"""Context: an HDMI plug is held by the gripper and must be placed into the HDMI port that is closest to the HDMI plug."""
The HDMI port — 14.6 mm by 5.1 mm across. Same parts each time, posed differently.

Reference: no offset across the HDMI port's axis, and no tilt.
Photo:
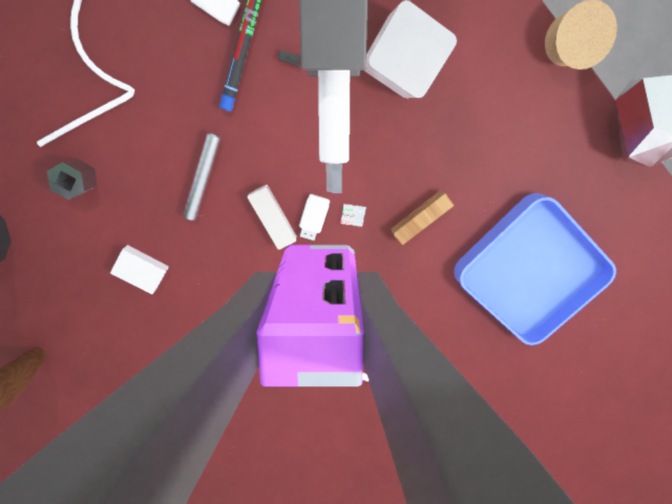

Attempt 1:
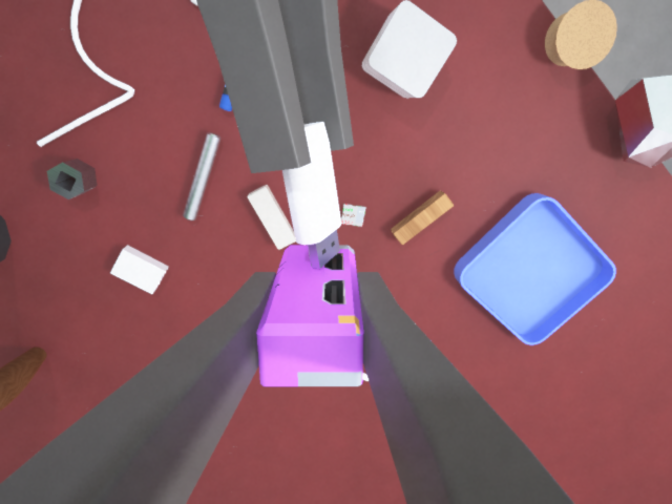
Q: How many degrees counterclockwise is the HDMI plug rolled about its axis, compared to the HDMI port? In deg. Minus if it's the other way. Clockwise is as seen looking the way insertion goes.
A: -26.5
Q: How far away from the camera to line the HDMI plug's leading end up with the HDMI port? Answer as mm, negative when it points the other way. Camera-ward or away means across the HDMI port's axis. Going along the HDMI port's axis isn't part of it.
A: 1
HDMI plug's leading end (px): (324, 259)
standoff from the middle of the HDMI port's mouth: 1 mm
